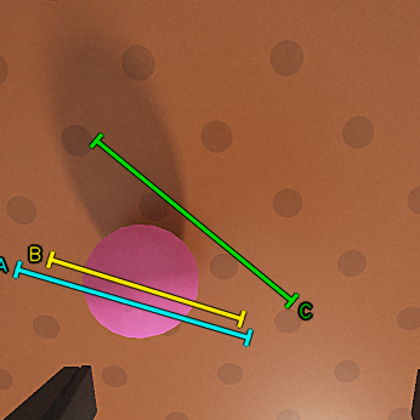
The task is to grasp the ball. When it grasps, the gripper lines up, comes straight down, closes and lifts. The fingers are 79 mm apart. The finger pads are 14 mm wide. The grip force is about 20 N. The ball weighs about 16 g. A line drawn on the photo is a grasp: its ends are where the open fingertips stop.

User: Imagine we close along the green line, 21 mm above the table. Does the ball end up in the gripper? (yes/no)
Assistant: no
